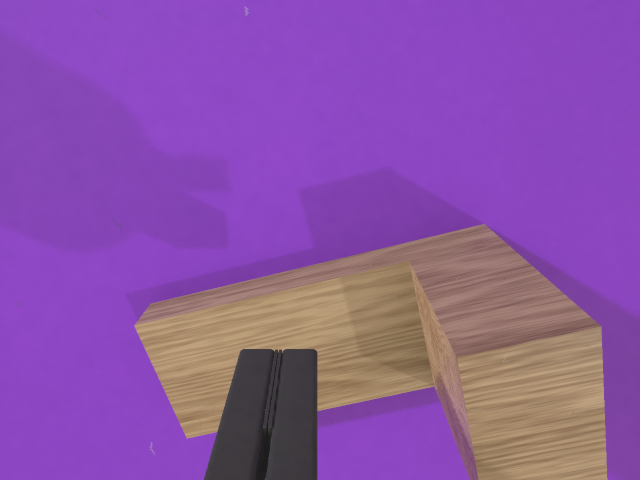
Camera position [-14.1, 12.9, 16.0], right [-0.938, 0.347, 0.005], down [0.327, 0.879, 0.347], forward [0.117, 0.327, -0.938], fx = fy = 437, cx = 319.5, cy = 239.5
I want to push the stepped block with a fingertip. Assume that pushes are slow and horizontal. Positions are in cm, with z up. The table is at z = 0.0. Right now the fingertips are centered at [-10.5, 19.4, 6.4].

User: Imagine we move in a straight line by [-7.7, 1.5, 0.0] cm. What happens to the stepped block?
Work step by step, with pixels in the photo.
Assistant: The push goes from [279, 372] to [579, 329].
In the photo, it goes mostly right.
The center of mass is at [393, 346]. Projected to the push's height, it's at [415, 426].
The push's line passes above the center of mass.
Pushing right, above the center of mass, turns it clockwise.
Answer: It slides, and turns clockwise by about 25° (seen from above).

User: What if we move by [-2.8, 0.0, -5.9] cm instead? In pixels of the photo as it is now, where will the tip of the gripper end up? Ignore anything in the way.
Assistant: [360, 254]

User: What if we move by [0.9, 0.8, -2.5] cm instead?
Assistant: [271, 351]

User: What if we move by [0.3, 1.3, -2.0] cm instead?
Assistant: [292, 367]
